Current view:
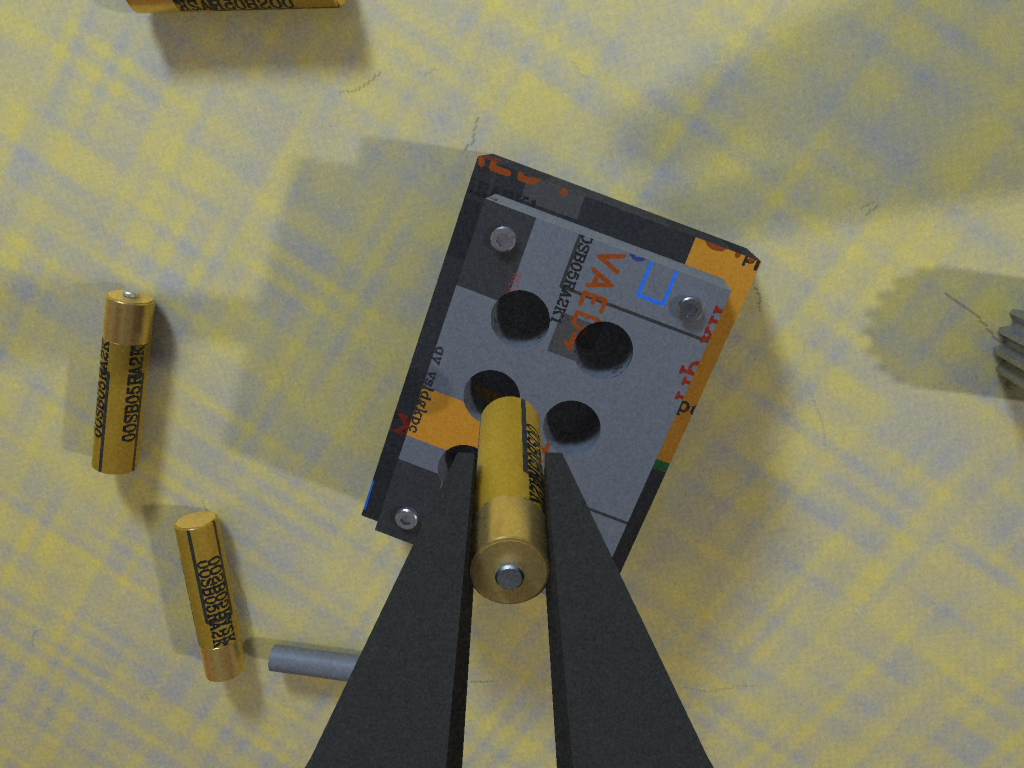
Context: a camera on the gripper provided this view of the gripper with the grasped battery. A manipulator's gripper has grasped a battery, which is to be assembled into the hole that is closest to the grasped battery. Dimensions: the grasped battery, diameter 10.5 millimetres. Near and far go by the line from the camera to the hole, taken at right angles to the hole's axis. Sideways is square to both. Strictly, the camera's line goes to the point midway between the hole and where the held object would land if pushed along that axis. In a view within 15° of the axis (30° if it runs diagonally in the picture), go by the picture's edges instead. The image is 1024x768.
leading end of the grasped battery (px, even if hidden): (509, 422)
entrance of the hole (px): (491, 397)
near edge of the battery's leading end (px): (520, 398)
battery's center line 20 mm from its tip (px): (509, 478)
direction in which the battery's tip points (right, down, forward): [0.00, -0.39, 0.92]
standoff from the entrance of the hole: 12.6 mm
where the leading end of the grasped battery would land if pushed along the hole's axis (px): (518, 400)
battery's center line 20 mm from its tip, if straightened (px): (493, 466)
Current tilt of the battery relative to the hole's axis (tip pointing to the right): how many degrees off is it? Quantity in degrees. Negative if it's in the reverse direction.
-9
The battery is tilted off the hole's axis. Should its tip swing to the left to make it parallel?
no
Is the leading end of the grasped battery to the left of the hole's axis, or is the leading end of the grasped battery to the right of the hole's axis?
right
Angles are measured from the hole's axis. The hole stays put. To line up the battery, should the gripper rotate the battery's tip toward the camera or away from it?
Rotate the tip 3° away from the camera.
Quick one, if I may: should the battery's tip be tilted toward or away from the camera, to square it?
Away
